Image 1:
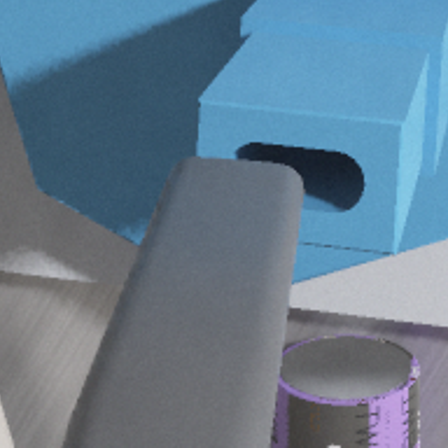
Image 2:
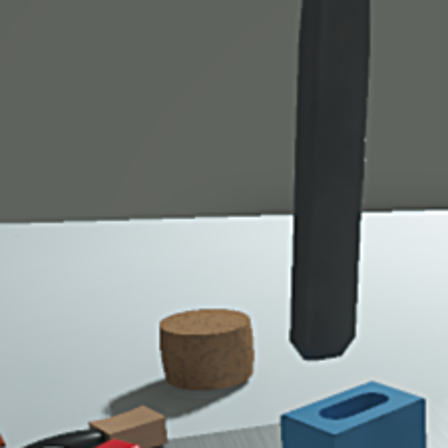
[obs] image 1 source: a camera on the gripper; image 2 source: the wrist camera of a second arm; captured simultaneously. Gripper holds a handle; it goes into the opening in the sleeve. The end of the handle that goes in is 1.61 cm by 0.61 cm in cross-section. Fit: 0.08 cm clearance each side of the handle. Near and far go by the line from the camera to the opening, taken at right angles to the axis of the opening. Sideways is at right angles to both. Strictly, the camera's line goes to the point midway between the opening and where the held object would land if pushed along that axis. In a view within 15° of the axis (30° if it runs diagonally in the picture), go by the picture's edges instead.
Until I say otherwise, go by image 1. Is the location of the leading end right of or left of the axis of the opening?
Left
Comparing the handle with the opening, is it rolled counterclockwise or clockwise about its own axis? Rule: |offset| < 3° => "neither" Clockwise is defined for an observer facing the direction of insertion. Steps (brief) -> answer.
Across its leading end, its midline runs from (199, 171) to (278, 178)
Matched to the opening, that would run from (199, 172) to (278, 178)
So it's rolled about 1° clockwise
So: neither
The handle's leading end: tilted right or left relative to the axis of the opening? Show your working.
Leading end at (238, 175)
50 mm back along its center line: (186, 369)
If it were straight, that would be at (118, 368)
The difference has a component of 59.8 px right
At about 11.57 px/mm, that's 59.8 / 11.57 = 5.2 mm
Its back end leans asin(5.2 / 50) = 6° that way, so its leading end points left
So: Left
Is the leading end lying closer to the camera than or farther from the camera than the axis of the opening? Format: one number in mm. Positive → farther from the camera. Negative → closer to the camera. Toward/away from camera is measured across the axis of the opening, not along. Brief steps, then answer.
Image 1: leading end at (238, 175), opening at (295, 177)
Image 2: leading end at (322, 357), opening at (354, 405)
Let g be the gap along the axis, d the offset away from image 1's camera, and s the offset to the right in image 1
s ≈ -6.2 mm
In image 1 it looks 3.0 mm out along the axis: 0.36 g + 0.93 d + 0.04 s = 3.0
In image 2 it looks 10.3 mm out along the axis: 0.93 g - 0.36 d + 0.11 s = 10.3
Solving: g = 11.4 mm, d = -0.9 mm
So: -0.9
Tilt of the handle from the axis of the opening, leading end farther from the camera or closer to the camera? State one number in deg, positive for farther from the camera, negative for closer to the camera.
4
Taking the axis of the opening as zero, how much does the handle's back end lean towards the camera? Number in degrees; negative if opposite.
4
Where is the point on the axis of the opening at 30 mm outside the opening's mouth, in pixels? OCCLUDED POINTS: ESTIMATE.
(247, 272)
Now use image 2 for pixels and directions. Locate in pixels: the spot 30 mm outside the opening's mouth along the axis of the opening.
(349, 269)
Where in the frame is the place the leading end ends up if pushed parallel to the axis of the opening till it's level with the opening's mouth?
(325, 408)
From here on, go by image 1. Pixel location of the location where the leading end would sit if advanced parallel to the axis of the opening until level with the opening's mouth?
(257, 144)
